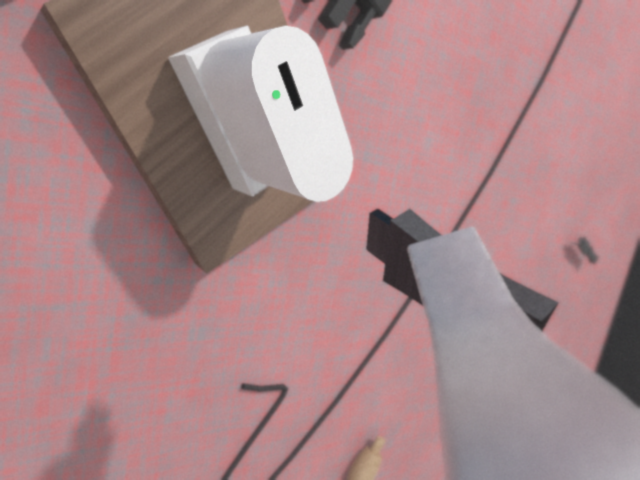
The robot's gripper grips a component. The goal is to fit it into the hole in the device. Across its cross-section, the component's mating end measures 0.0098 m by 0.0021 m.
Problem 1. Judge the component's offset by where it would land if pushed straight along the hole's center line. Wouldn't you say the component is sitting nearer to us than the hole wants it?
No

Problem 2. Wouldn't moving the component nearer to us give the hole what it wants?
Yes

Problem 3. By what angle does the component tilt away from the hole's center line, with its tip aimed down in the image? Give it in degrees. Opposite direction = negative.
-16

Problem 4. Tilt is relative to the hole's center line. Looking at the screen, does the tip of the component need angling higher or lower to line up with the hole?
Lower

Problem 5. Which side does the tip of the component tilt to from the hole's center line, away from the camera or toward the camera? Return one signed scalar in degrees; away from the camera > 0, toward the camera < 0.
-12

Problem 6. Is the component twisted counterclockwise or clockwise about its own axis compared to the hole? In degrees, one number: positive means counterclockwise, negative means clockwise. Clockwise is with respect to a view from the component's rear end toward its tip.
-8

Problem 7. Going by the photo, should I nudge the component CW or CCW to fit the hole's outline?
Nudge it 8° CCW.

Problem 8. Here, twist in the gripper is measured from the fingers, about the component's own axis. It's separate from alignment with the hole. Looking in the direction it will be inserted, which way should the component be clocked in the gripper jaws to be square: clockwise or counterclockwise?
Counterclockwise

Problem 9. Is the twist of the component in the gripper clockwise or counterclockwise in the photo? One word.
clockwise

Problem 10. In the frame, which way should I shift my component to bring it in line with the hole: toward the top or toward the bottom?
top

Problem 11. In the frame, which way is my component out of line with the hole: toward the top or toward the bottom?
bottom

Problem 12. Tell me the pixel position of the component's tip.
(371, 229)

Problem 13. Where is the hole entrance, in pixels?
(290, 86)

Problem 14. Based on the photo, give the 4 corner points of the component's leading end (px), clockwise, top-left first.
(369, 212), (376, 208), (373, 244), (365, 248)

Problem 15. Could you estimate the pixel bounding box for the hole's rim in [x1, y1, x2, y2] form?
[278, 62, 302, 110]

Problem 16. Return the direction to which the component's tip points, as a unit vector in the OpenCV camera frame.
[-0.65, -0.52, 0.56]

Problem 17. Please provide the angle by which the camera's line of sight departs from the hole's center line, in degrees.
32 deg

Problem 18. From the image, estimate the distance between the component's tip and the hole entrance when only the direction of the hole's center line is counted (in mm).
29.1 mm

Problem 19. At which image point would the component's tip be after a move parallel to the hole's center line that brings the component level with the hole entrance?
(291, 200)
